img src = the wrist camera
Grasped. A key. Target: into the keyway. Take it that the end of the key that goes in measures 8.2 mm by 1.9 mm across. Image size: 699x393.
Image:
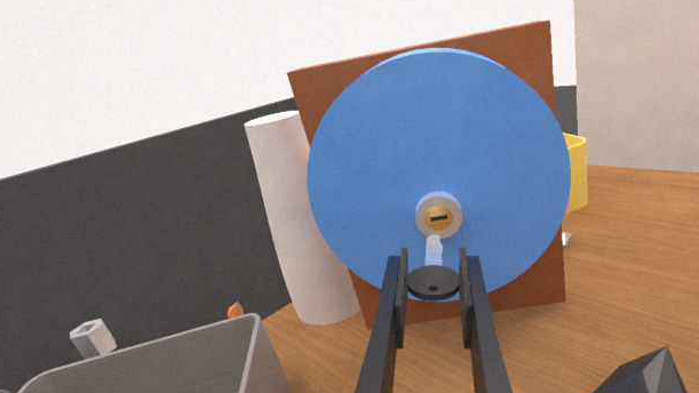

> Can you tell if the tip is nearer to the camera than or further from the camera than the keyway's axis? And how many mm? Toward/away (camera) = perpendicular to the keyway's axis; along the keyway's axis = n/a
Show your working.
Tip at (435, 236), keyway at (438, 218)
Gap along the axis ≈ 11.3 mm
Pushed straight in, it lands at (435, 226)
Its miss has a component of 8.1 px further from the camera
Scale that way ≈ 1.78 px/mm
Offset = 8.1 / 1.78 = 4.6 mm
Answer: 4.6 mm further
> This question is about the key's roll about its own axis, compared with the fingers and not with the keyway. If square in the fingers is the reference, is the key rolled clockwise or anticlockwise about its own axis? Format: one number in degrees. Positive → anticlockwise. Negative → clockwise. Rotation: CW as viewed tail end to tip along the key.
0
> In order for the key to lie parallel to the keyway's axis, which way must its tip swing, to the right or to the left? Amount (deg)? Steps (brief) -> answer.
Tip at (435, 236)
30 mm back along its center line: (434, 269)
If it were straight, that would be at (435, 267)
The difference has a component of 1.5 px to the left
At about 2.34 px/mm, that's 1.5 / 2.34 = 0.6 mm
Its tail end leans asin(0.6 / 30) = 1° that way, so its tip points to the right
Answer: 1° left
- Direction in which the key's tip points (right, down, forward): [0.03, -0.48, 0.88]
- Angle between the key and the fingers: 2°
